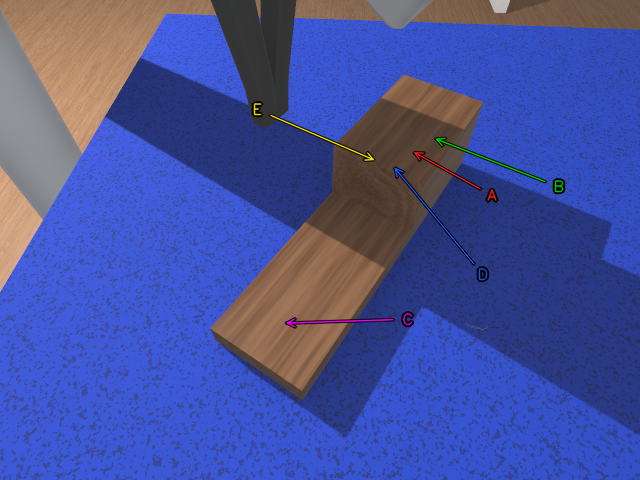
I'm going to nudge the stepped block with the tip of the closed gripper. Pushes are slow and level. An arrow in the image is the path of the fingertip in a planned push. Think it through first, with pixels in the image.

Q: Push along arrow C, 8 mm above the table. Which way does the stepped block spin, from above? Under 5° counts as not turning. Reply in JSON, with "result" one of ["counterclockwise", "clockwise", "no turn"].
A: Center of mass: [385, 184]
Path: [393, 319] to [287, 323]
Looking along the push, its line passes 69 mm left of the center of mass.
Pushing on the left turns it clockwise.
Answer: {"result": "clockwise"}
